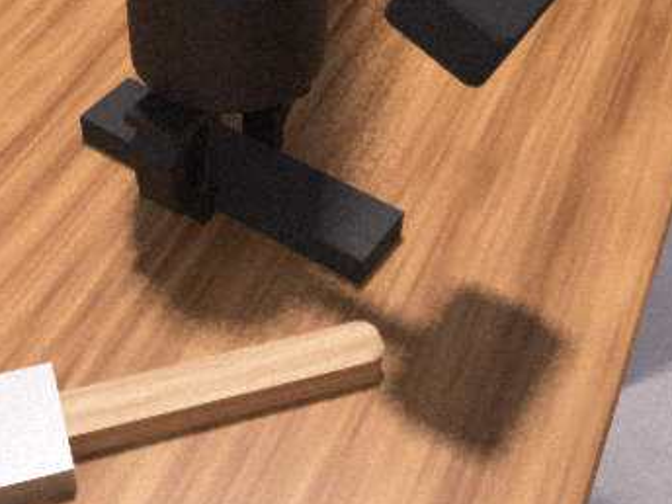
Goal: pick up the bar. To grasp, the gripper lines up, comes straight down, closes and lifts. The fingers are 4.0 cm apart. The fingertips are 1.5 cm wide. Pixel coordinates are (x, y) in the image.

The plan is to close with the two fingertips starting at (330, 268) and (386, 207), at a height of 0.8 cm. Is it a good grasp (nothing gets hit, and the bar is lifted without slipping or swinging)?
Yes.
